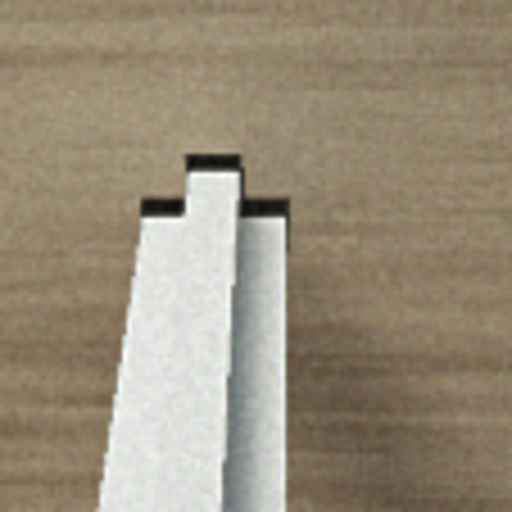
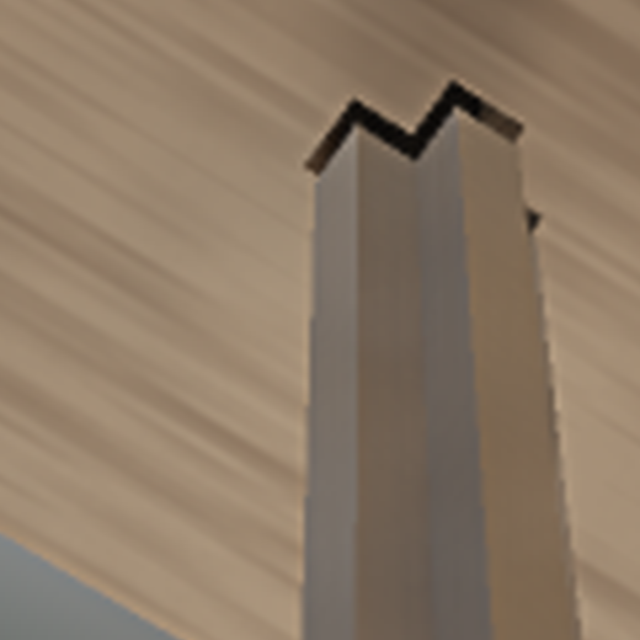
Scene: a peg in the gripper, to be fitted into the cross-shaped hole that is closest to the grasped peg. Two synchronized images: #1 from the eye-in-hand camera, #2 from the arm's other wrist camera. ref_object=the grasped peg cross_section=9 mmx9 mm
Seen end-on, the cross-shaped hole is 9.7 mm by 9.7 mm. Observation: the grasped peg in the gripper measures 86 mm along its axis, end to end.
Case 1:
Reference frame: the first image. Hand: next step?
It's lined up and straight, so push it straight in.
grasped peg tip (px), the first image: [214, 239]
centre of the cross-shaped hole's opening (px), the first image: [214, 226]
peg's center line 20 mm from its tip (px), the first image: [206, 354]
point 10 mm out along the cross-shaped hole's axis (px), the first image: [211, 278]
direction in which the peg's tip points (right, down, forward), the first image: [0.00, -0.45, 0.89]
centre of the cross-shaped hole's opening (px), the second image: [423, 192]
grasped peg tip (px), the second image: [425, 210]
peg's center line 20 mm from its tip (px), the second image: [435, 431]
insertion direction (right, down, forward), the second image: [0.00, -0.30, 0.95]
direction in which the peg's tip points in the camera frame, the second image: [0.00, -0.30, 0.95]
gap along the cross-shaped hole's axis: 0.23 cm
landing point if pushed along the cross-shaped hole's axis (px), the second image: [424, 189]
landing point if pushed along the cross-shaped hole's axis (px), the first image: [215, 228]

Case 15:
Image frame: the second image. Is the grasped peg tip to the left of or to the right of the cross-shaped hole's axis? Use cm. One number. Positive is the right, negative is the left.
0.01
